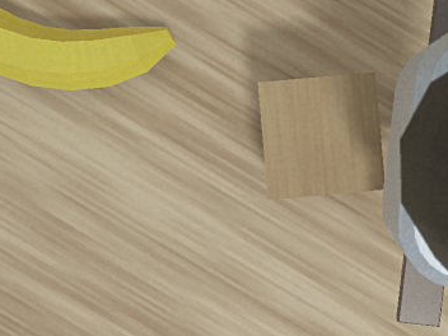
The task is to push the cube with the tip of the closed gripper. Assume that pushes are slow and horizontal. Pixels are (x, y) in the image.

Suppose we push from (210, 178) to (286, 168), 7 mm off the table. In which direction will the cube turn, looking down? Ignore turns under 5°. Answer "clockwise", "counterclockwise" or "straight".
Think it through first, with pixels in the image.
In the image, it goes mostly right.
The center of mass is at (320, 135).
The push's line passes below the center of mass.
Pushing right, below the center of mass, turns it counterclockwise.
Answer: counterclockwise
